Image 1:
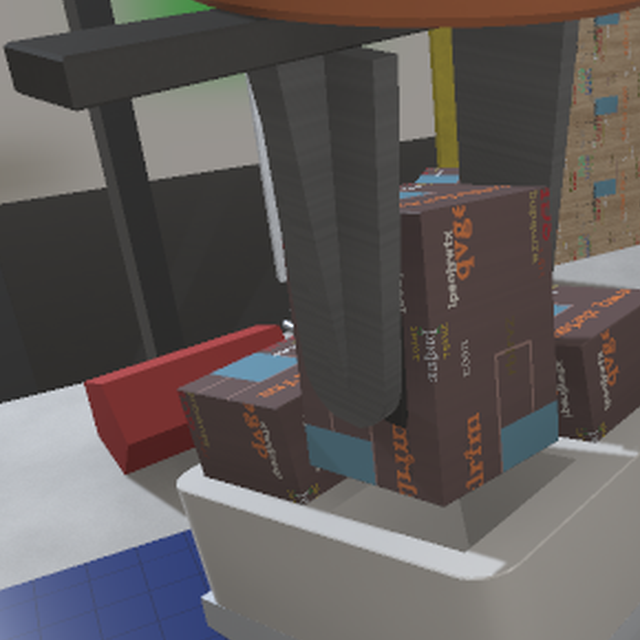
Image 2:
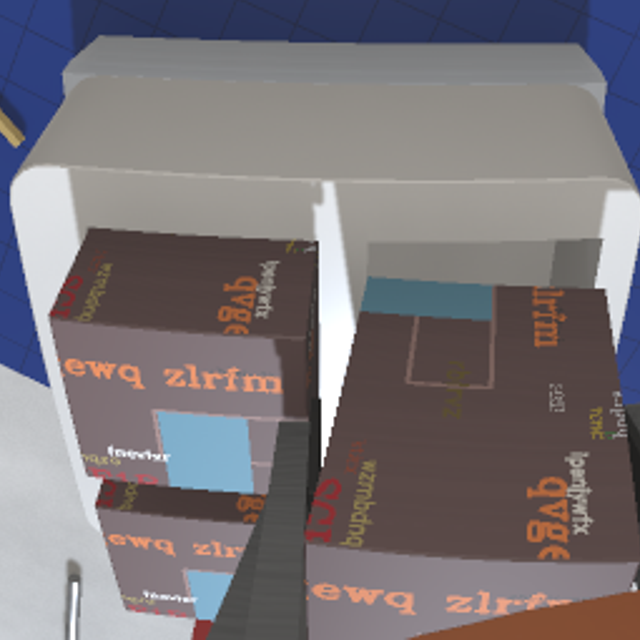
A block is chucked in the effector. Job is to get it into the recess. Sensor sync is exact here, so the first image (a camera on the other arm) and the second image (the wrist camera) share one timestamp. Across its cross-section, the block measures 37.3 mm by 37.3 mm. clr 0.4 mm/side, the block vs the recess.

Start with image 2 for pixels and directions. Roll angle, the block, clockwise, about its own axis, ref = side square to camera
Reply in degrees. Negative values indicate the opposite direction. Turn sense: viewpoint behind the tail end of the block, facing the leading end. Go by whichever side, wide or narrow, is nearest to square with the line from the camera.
3

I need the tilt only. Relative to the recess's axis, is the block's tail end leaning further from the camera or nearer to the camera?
nearer

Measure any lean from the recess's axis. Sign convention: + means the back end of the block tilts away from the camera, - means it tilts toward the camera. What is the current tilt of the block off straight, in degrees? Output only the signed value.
-4

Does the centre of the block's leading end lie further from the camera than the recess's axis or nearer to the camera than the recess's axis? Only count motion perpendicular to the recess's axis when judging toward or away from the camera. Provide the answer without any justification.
further

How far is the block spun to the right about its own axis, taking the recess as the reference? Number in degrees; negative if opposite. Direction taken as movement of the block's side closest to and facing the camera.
0

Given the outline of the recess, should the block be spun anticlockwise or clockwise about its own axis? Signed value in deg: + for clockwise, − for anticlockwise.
0

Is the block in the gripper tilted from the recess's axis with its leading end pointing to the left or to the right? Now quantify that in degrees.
right, 6°
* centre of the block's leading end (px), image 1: [436, 453]
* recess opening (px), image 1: [453, 485]
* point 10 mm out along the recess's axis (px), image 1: [444, 443]
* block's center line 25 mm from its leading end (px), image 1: [427, 340]
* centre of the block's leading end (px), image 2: [477, 370]
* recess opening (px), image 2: [478, 329]
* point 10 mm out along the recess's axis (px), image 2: [483, 368]
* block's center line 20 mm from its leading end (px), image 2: [472, 454]
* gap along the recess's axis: 7 mm
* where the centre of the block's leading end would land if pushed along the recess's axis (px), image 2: [474, 343]
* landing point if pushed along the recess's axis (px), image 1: [442, 482]
